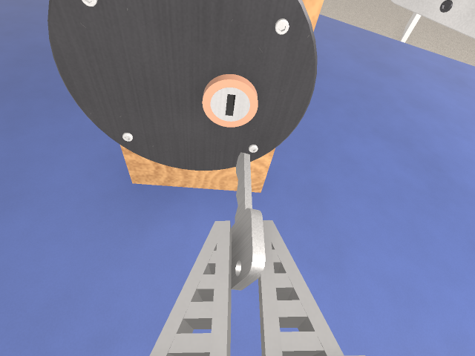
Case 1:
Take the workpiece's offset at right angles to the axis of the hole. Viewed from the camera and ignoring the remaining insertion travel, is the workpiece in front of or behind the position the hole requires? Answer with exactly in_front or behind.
behind
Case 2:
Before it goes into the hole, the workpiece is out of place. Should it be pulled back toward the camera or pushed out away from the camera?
Pulled back
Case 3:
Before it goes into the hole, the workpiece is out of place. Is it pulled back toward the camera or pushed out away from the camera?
Pushed out
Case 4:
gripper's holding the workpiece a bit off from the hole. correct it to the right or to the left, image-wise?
to the left
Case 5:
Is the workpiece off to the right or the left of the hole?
It's off to the right.
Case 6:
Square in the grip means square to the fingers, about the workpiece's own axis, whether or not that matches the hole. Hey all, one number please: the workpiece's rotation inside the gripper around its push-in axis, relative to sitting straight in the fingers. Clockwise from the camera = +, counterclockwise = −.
23°
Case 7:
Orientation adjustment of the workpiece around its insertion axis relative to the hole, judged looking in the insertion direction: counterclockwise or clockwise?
counterclockwise
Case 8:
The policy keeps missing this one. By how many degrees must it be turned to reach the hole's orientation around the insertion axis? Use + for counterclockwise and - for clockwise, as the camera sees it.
15°
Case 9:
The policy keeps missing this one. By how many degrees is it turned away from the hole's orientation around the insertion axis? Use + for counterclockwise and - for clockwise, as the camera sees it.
-15°
